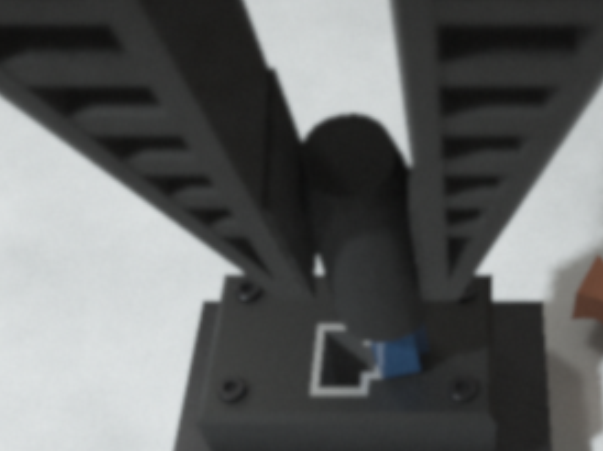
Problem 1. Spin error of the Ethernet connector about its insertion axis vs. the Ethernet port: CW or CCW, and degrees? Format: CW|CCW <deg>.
CCW 11
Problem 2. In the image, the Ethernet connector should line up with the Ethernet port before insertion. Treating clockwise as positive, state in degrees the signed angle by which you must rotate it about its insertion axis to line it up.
+11°
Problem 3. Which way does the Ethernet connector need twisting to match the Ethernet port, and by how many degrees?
Clockwise, 11°
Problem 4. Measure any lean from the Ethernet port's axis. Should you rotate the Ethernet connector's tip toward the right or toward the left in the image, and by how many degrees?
Toward the left, 4°
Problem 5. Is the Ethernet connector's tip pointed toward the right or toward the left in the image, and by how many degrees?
Toward the right, 4°
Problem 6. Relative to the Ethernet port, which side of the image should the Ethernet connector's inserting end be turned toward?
Left
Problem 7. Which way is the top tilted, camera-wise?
Toward the camera.
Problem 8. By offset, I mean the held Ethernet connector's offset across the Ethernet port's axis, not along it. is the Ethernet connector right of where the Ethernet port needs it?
yes
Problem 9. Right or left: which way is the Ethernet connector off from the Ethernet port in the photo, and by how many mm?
Right, 9.3 mm
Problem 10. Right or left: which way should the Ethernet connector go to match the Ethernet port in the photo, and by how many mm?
Left, 9.3 mm
